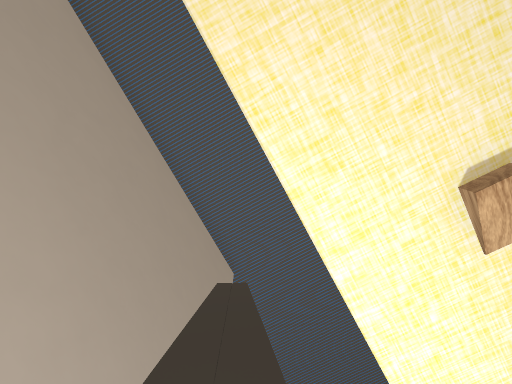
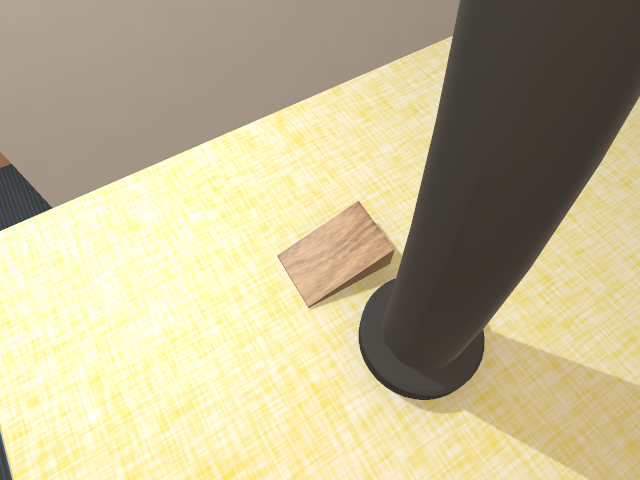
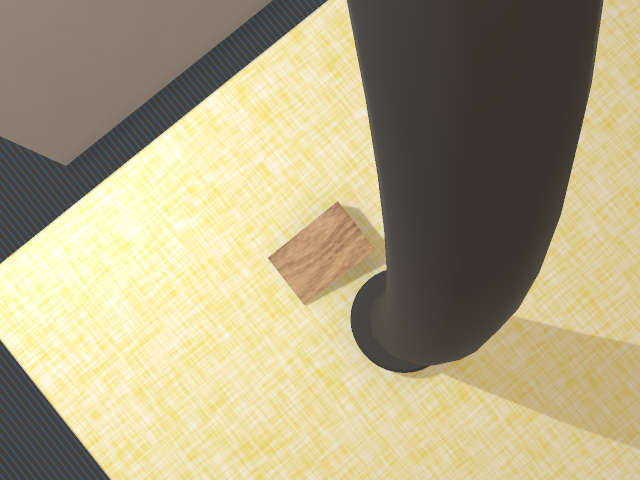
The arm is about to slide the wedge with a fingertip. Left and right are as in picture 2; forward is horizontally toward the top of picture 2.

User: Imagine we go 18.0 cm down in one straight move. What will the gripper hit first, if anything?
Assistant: Nothing
